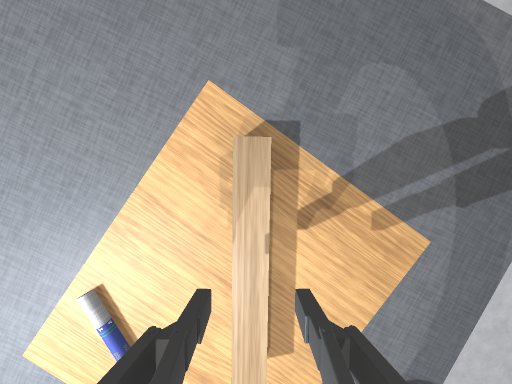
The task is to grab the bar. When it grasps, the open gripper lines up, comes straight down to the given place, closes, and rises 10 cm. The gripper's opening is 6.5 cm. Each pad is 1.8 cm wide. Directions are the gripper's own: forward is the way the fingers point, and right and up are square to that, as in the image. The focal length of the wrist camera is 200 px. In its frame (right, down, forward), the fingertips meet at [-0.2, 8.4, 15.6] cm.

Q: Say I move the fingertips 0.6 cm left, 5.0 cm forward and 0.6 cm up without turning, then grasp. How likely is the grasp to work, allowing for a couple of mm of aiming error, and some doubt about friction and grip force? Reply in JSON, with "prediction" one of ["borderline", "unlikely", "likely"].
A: {"prediction": "borderline"}
